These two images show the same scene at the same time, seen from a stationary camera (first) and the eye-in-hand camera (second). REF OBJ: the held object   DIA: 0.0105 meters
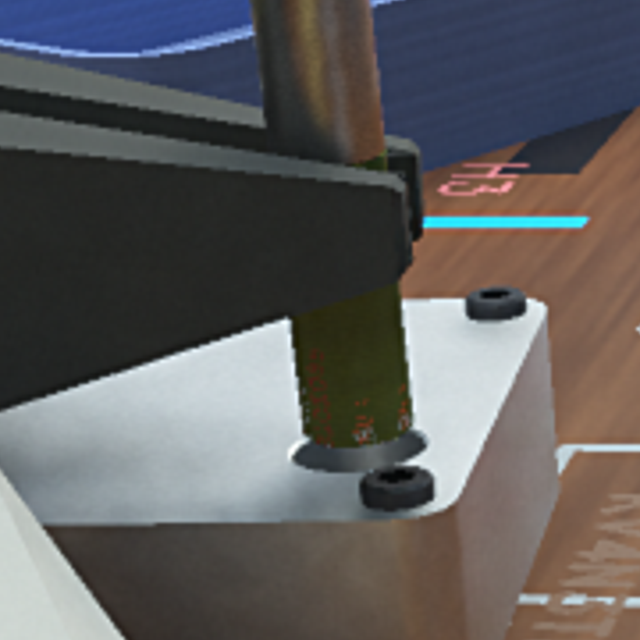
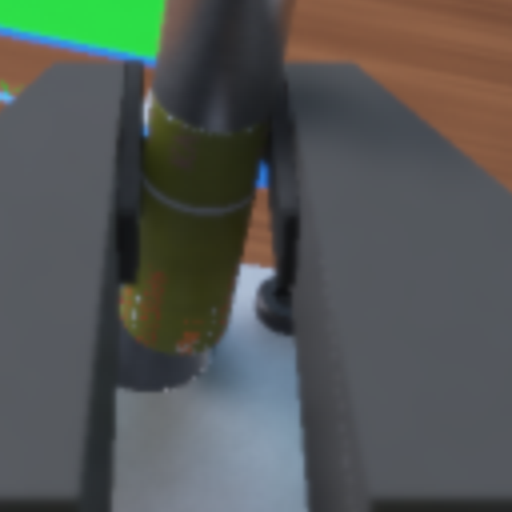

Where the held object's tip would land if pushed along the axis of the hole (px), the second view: (172, 334)
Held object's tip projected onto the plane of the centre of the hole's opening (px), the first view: (361, 456)
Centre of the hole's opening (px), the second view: (145, 337)
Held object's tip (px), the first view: (358, 429)
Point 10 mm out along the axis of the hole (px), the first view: (347, 347)
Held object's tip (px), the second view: (174, 315)
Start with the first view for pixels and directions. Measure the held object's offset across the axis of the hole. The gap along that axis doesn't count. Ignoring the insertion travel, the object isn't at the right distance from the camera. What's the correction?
Move it farther from the camera.
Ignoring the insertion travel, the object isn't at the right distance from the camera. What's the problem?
It's too close to the camera.
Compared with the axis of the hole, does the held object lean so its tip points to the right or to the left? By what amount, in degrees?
0°
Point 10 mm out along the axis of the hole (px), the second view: (153, 261)
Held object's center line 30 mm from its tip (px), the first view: (323, 115)
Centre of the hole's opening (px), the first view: (358, 447)
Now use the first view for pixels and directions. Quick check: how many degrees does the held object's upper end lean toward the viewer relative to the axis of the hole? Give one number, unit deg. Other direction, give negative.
2
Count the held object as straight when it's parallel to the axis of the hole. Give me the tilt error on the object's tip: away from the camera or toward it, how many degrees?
Away from the camera, 2°
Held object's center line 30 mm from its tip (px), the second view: (219, 61)
